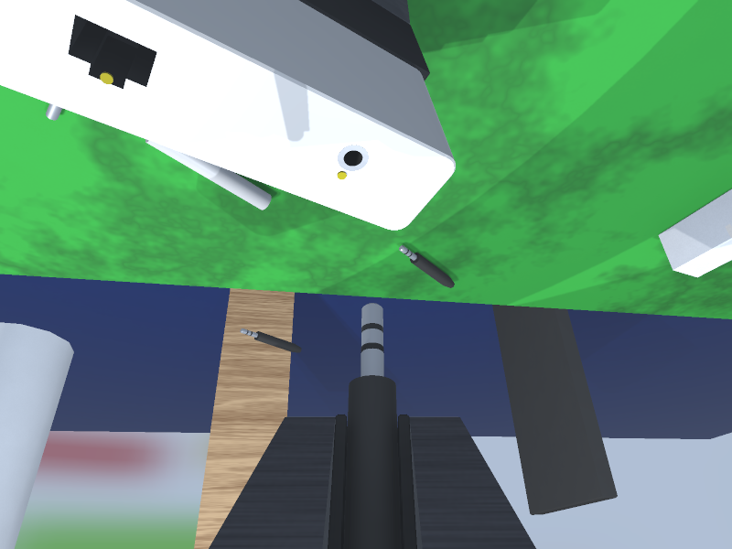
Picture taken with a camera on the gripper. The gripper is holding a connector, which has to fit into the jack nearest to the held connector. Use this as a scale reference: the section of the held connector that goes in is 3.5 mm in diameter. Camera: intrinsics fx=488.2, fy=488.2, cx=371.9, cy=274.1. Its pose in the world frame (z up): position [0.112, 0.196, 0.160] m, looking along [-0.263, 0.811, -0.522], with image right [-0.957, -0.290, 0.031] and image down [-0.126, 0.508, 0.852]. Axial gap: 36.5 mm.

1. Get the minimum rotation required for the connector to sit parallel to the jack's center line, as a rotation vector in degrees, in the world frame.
[4, -6, -1]
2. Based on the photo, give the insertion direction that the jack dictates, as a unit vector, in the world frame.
[0.05, 0.17, -0.98]
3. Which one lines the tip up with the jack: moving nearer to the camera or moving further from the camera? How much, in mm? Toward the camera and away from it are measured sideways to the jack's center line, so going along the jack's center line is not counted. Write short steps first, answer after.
Tip at (372, 307), jack at (353, 158)
Gap along the axis ≈ 36.5 mm
Pushed straight in, it lands at (350, 169)
Its miss has a component of 10.9 px further from the camera
Scale that way ≈ 3.87 px/mm
Offset = 10.9 / 3.87 = 2.8 mm
Answer: Nearer, 2.8 mm
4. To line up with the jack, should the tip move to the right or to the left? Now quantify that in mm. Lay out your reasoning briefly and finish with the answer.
Tip at (372, 307), jack at (353, 158)
Gap along the axis ≈ 36.5 mm
Pushed straight in, it lands at (350, 169)
Its miss has a component of 4.2 px to the left
Scale that way ≈ 4.74 px/mm
Offset = 4.2 / 4.74 = 0.9 mm
Answer: Right, 0.9 mm
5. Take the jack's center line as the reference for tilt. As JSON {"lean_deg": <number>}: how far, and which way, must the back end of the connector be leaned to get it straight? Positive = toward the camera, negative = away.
{"lean_deg": 2}
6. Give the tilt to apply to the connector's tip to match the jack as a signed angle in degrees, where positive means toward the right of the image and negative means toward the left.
-7°
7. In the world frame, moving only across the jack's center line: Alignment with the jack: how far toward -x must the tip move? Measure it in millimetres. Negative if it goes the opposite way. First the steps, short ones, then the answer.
Move to the right ≈ 0.9 mm, along [-0.93, -0.36, -0.11]
Move further from the camera ≈ -2.8 mm, along [-0.38, 0.92, 0.14]
x: 0.9 × -0.93 + -2.8 × -0.38 = 0.2 mm
Answer: -0.2
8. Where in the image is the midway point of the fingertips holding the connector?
(372, 428)
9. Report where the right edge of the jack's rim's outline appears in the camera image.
(362, 156)
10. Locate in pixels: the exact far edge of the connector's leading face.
(373, 311)
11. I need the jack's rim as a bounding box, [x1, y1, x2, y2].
[343, 150, 362, 166]
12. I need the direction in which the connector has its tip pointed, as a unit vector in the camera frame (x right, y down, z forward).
[0.00, -0.79, 0.61]
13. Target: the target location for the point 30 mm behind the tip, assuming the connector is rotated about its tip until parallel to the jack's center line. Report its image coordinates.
(402, 497)
